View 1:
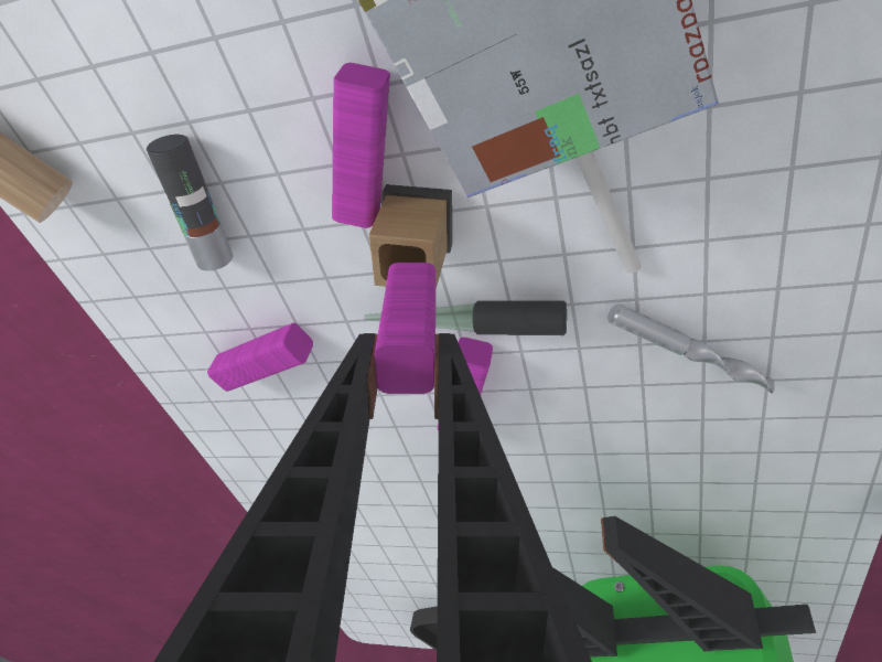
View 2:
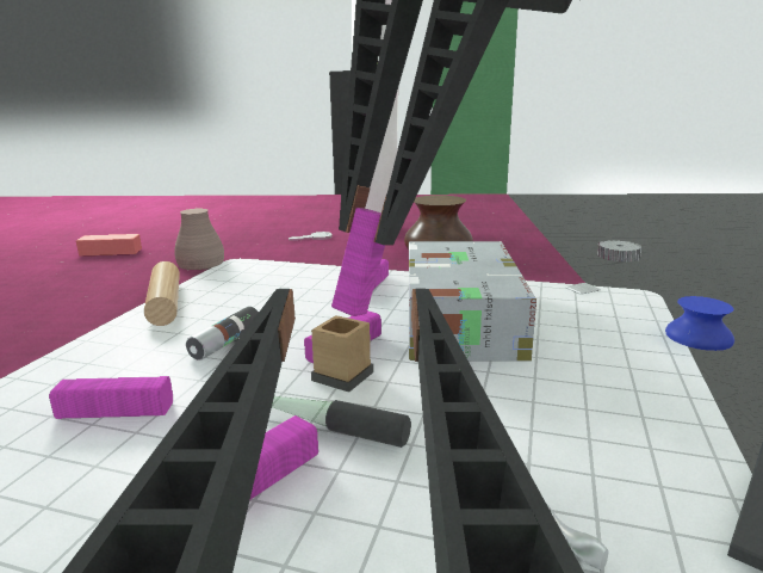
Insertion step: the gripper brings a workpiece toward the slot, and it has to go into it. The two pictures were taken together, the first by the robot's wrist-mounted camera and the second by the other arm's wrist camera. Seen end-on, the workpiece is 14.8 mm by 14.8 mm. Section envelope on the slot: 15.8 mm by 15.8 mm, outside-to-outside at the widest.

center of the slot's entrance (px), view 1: [402, 264]
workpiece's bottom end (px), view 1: [412, 283]
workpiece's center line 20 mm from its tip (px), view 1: [410, 313]
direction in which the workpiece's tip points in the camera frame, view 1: [0.00, -0.49, 0.87]
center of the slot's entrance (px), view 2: [340, 325]
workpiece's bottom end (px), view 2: [349, 310]
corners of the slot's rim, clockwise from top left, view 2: [318, 328], [336, 317], [362, 323], [344, 334]
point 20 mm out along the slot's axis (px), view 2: [339, 288]
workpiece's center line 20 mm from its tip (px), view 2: [359, 271]
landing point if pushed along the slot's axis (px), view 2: [349, 327]
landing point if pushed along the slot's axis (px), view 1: [418, 265]

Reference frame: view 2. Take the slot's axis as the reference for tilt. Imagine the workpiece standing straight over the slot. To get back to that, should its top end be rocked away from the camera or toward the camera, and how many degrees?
Toward the camera, 6 degrees.

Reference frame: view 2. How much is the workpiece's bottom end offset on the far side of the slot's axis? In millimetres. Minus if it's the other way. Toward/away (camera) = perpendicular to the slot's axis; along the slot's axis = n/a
-2.8

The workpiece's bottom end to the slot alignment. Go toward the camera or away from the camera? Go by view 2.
away

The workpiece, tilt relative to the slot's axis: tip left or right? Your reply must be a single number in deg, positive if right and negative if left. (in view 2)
-16

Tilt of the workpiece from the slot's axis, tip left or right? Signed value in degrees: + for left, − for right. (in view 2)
16

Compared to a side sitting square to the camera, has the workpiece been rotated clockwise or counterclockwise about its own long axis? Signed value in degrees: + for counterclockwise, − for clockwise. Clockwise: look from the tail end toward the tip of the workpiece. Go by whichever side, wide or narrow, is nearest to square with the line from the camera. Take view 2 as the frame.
-29

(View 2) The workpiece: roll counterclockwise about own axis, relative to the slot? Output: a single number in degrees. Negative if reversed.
1
